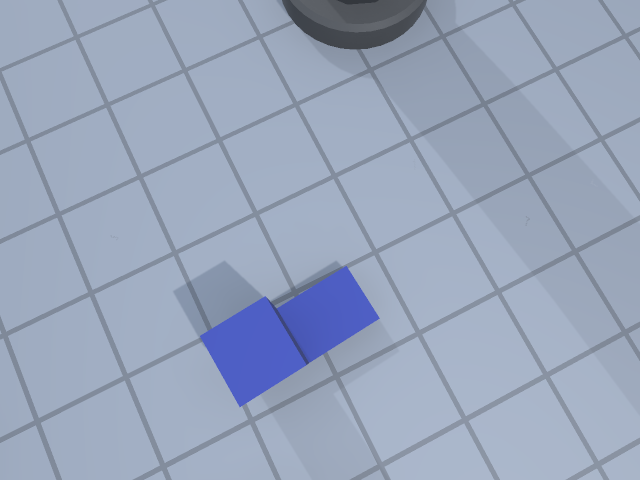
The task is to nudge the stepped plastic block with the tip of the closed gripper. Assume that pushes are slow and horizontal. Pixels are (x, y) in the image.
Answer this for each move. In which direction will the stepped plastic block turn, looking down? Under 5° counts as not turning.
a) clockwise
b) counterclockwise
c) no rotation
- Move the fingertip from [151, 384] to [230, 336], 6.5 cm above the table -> a
